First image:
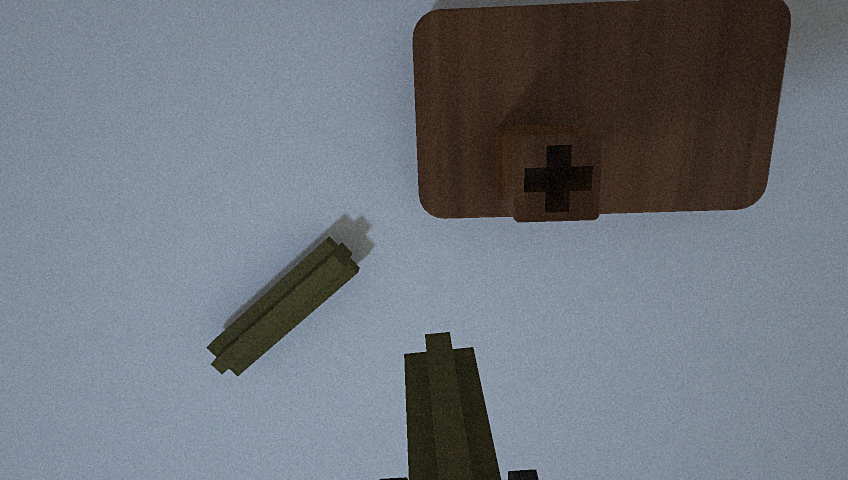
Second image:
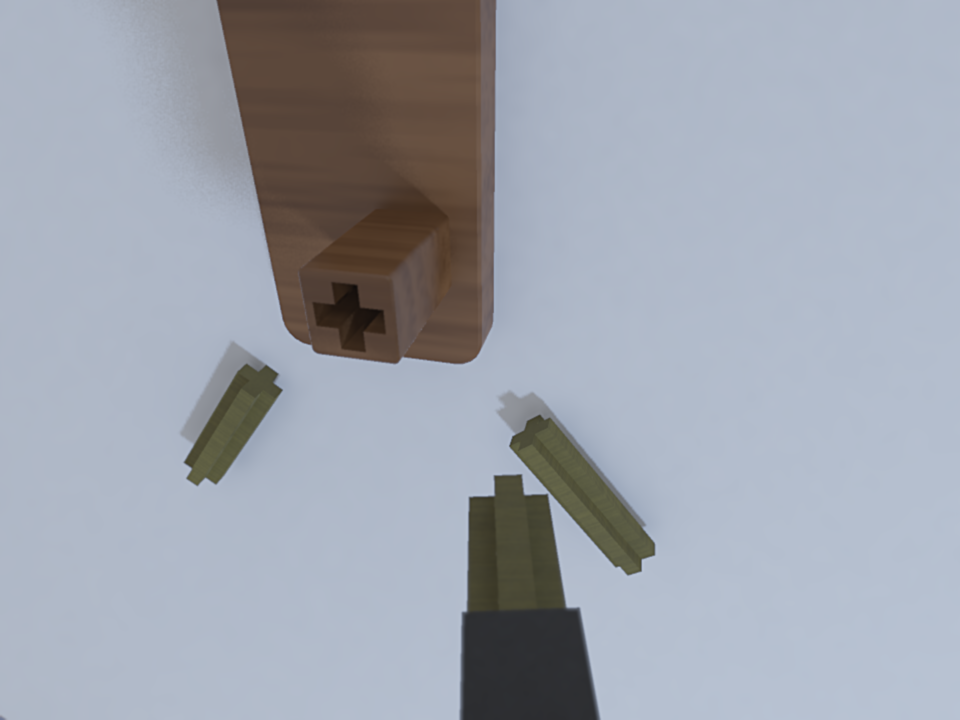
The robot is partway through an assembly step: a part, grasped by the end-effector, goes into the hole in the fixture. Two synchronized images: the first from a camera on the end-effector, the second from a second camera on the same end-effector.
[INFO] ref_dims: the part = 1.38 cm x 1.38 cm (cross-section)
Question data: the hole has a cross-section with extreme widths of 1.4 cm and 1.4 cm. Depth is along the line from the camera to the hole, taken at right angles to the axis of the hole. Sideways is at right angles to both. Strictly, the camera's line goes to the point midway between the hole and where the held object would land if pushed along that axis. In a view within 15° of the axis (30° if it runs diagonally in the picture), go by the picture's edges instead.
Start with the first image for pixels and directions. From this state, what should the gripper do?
Tilt the part's rear end 15 deg to the near side, pivoting on its tip. Twist it 2 deg clockwise, as seen from its rear end. Move the part 35.1 mm right and 23.1 mm to the near side. Then guide it straight in.
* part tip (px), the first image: (439, 359)
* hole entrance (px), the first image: (558, 179)
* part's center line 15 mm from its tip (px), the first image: (446, 419)
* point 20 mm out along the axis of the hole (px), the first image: (585, 197)
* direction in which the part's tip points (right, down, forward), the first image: [-0.06, -0.50, 0.86]
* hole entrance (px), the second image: (349, 318)
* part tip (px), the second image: (508, 505)
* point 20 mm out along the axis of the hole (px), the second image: (294, 376)
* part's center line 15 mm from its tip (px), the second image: (513, 573)
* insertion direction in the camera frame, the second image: [0.24, -0.51, 0.82]
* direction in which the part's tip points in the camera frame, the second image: [-0.01, -0.46, 0.89]
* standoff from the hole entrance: 14.2 mm
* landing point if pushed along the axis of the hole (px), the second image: (523, 453)
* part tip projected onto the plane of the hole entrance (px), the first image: (439, 328)
